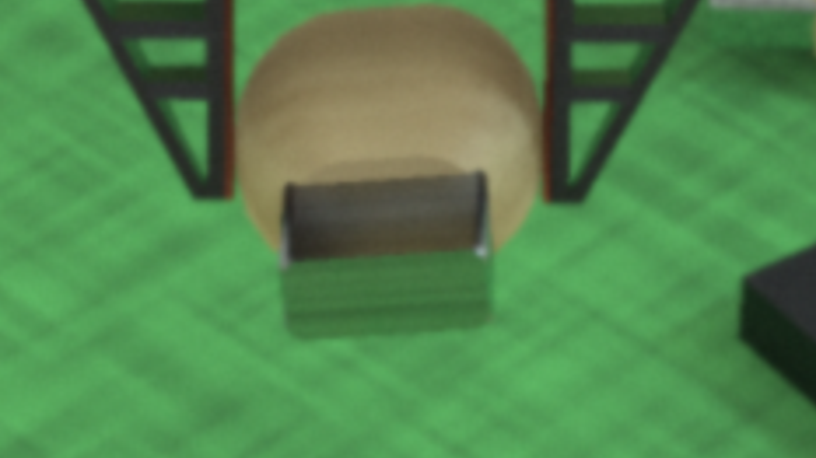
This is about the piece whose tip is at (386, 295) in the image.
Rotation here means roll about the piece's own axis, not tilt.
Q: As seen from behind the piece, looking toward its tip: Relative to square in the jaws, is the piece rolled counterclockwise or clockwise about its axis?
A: Clockwise

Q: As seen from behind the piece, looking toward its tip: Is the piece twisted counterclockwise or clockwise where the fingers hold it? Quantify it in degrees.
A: Clockwise, 5 degrees

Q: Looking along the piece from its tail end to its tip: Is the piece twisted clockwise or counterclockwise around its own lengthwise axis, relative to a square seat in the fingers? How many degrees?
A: Clockwise, 5 degrees

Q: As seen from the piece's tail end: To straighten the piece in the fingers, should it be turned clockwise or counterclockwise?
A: Counterclockwise
